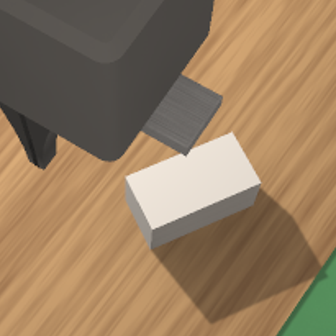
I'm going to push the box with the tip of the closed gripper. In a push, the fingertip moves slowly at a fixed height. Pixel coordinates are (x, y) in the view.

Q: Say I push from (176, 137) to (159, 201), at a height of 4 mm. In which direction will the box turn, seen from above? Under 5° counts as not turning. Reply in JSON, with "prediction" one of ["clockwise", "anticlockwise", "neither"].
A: {"prediction": "anticlockwise"}
